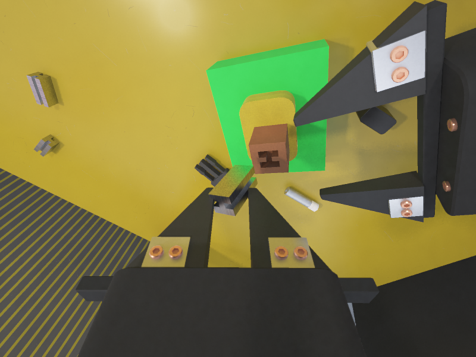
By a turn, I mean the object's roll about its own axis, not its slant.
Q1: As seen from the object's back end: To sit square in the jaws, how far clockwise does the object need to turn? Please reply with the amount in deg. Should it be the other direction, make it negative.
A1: 15.8
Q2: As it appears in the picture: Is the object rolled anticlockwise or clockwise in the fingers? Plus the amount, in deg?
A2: Anticlockwise, 15.8 deg
